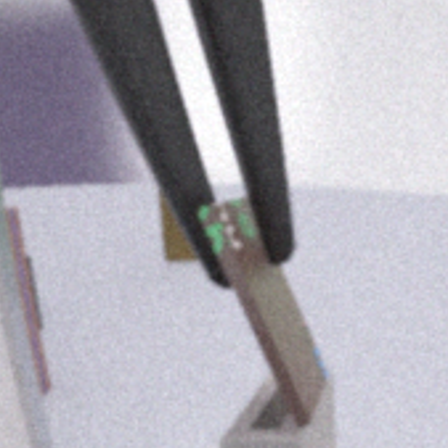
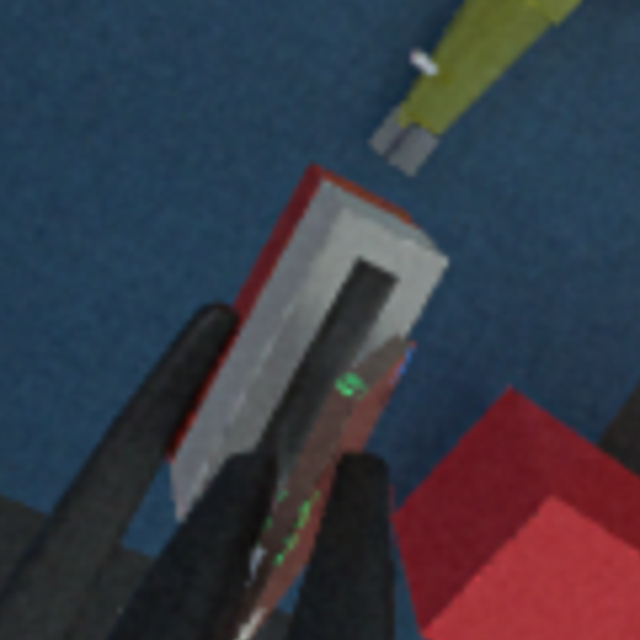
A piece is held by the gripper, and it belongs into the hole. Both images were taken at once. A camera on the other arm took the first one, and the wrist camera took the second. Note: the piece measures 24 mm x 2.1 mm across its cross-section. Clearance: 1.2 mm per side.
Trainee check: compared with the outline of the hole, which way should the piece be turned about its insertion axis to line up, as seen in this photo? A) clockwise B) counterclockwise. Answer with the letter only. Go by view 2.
A
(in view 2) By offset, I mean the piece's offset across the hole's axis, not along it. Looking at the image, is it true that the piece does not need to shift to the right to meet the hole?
Yes
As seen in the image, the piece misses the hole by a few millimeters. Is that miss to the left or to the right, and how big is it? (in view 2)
To the right, 1.1 mm
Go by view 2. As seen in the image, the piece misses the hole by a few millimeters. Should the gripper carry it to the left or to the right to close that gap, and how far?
To the left, 1.1 mm
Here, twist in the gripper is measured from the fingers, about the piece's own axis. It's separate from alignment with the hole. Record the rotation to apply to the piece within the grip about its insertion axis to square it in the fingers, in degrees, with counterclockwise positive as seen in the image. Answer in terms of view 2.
+28.1°
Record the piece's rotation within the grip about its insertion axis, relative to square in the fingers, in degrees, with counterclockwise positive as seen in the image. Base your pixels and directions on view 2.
-28.1°
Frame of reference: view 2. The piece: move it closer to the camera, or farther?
Closer
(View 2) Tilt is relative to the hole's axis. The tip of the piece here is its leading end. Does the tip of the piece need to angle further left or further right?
Further left
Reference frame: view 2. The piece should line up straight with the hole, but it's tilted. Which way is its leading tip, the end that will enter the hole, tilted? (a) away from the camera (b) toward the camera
a
